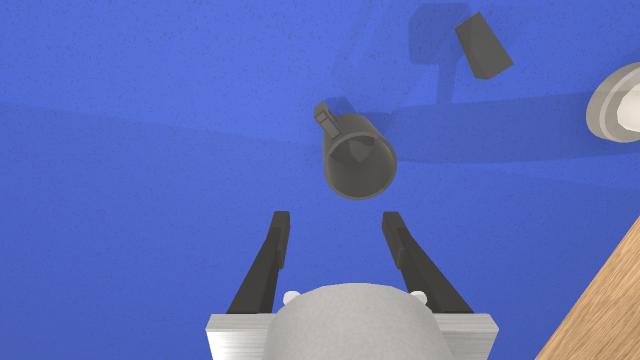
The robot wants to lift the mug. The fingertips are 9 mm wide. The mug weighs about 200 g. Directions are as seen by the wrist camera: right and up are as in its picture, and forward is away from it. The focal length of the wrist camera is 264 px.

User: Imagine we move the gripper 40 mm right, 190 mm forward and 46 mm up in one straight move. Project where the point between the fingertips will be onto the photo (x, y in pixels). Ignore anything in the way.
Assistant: [358, 161]

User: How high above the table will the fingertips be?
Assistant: 7 mm

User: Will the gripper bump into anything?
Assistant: Yes

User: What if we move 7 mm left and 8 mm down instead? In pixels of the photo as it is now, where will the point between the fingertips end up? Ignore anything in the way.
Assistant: [323, 235]

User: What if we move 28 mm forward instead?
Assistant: [333, 213]

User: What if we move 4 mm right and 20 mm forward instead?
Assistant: [340, 215]

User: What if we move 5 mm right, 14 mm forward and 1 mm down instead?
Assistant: [342, 218]
